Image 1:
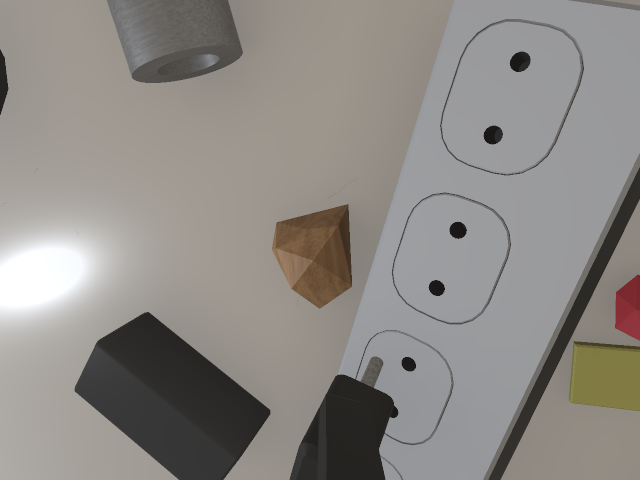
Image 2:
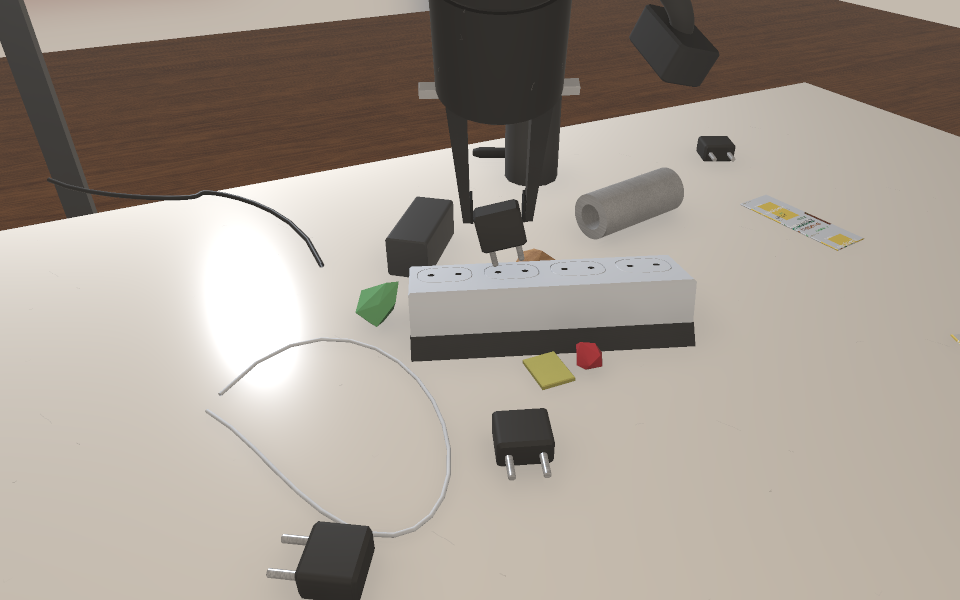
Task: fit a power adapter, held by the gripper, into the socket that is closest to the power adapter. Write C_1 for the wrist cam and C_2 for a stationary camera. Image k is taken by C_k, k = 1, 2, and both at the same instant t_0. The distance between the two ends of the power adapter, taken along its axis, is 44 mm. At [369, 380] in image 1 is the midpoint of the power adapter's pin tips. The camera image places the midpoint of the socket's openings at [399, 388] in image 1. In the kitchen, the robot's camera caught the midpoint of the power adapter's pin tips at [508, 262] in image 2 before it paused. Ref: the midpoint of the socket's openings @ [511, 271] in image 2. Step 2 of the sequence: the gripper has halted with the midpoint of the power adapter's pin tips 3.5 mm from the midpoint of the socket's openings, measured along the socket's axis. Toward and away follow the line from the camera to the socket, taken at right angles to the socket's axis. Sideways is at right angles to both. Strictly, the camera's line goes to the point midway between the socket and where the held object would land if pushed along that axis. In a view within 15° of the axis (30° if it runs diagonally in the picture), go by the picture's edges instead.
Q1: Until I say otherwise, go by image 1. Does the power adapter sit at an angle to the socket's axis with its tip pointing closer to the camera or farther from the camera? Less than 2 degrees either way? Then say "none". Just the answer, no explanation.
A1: closer
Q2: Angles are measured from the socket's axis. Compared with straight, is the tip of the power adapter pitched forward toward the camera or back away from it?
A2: The tip is pitched forward toward the camera.
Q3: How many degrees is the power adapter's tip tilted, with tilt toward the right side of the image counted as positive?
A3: -15°
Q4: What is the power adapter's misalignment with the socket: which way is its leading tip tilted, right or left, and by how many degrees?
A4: Left, 15 degrees
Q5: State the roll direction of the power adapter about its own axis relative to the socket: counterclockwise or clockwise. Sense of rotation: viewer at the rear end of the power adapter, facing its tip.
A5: clockwise
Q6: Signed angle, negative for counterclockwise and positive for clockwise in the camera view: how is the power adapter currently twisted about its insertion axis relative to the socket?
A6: 3°
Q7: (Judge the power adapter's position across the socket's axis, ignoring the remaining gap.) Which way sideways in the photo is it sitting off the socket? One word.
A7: left
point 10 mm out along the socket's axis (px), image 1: [388, 402]
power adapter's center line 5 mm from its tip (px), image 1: [365, 391]
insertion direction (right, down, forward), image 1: [0.51, -0.17, 0.84]
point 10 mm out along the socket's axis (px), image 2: [511, 257]
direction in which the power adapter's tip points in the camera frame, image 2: [0.23, 0.81, 0.54]
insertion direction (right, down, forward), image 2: [0.02, 0.93, 0.36]
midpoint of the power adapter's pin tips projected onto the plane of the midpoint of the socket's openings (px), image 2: [508, 267]
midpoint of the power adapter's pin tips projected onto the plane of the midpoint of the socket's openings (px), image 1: [374, 376]
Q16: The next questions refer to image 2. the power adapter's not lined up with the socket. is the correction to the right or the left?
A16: to the right
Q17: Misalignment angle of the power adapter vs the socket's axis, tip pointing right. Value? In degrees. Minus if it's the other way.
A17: 11
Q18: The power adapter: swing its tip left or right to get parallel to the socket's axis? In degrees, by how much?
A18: 11 degrees left
